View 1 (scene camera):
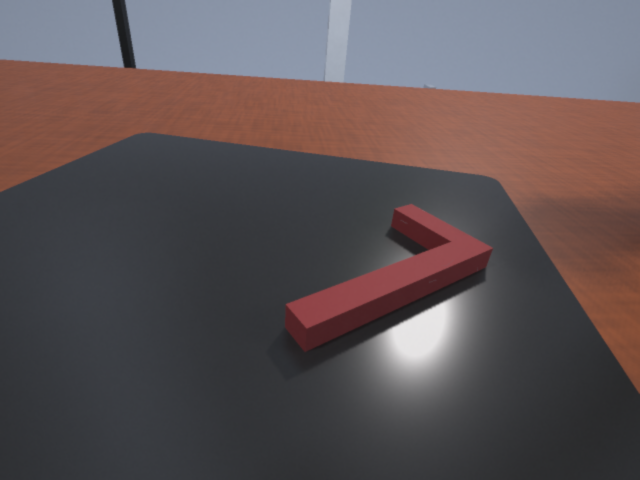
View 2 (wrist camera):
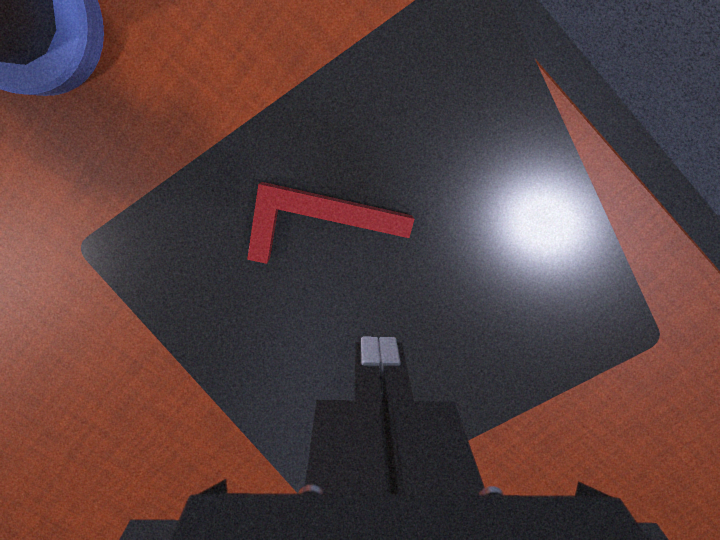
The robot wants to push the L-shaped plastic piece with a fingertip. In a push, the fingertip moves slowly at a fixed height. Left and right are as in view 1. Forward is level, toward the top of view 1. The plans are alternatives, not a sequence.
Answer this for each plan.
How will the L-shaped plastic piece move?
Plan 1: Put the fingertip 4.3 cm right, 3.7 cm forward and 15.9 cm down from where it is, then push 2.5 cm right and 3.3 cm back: It slides, and turns clockwise by about 25° (seen from above).
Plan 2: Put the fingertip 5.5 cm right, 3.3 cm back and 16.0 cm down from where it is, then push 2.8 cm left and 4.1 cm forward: It slides, and turns clockwise by about 25° (seen from above).
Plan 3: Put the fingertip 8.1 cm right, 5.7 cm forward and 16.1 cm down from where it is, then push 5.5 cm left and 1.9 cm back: It slides, and turns counterclockwise by about 30° (seen from above).
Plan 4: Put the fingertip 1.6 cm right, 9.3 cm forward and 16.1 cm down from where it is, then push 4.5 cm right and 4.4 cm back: It slides, and turns clockwise by about 20° (seen from above).
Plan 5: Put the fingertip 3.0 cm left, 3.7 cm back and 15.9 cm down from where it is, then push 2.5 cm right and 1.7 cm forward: It slides along with almost no turn.
